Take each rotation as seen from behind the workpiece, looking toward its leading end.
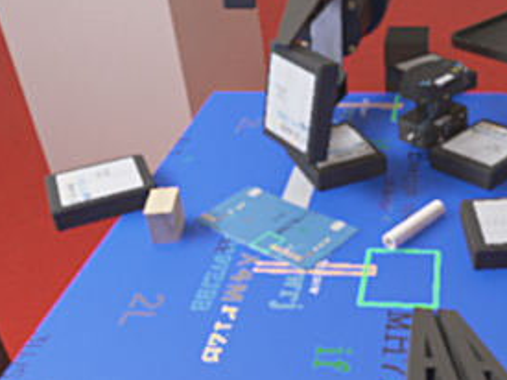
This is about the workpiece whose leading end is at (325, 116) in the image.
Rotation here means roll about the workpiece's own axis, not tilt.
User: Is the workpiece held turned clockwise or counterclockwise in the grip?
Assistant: counterclockwise
